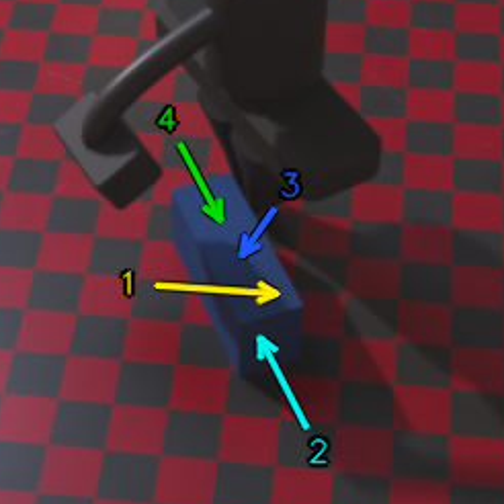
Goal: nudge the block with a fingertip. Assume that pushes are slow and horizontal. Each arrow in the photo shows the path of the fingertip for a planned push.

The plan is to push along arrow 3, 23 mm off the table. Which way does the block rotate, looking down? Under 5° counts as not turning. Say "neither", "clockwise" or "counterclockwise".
counterclockwise
